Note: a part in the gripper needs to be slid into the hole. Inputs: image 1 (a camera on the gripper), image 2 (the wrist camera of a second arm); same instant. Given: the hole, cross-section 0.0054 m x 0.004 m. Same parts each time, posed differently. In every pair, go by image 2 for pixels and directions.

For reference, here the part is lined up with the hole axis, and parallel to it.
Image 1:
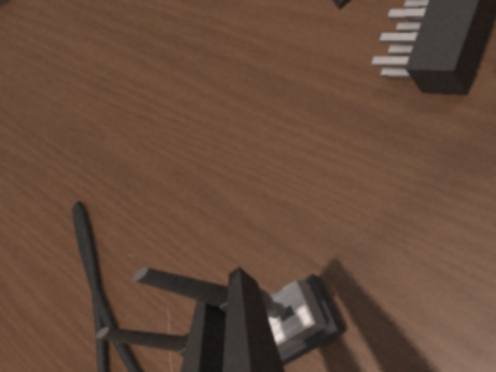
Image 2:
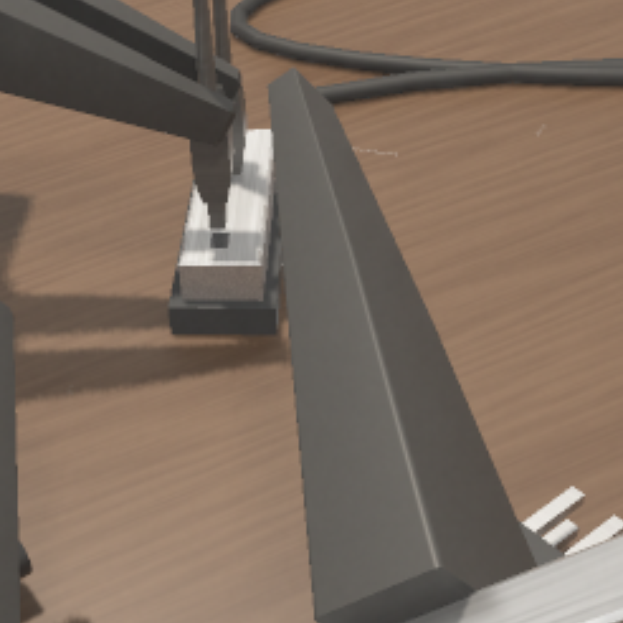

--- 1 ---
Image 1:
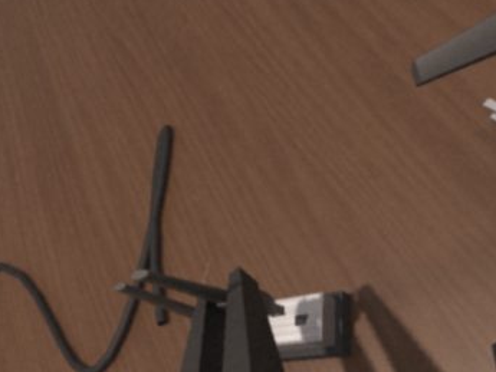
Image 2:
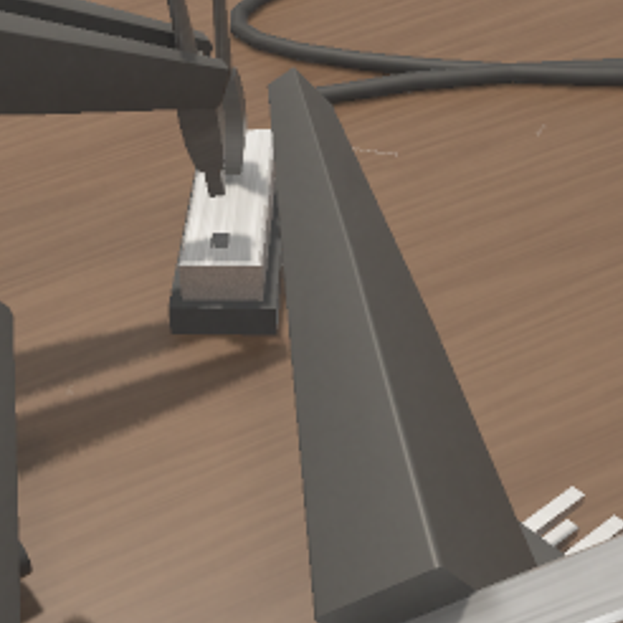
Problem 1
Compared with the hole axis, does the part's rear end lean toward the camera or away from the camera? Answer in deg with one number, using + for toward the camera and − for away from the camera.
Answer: 2
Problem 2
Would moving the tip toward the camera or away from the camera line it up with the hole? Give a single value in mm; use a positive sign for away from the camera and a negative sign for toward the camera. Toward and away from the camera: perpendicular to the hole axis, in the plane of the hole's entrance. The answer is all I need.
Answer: -1.4
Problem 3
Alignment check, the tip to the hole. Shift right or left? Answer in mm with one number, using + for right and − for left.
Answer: -0.4

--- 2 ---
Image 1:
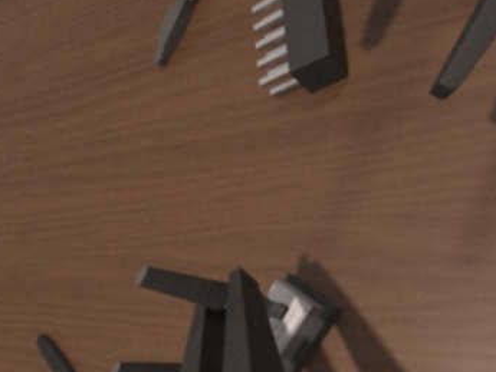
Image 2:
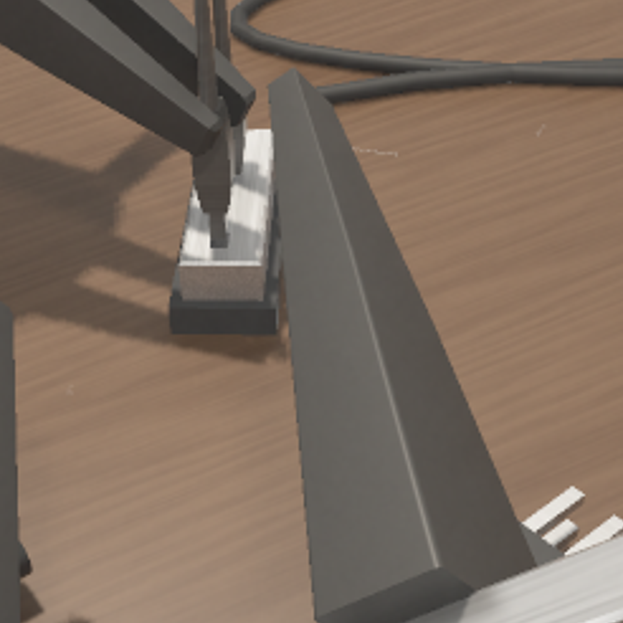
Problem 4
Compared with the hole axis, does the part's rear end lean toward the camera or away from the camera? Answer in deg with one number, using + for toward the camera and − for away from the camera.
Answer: 0
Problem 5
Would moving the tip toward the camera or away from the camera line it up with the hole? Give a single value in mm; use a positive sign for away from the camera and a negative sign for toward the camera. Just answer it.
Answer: 0.0
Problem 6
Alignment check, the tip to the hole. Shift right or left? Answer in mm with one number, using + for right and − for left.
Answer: 0.0
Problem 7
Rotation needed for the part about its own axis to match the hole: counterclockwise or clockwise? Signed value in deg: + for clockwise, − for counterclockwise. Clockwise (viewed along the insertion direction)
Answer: 0
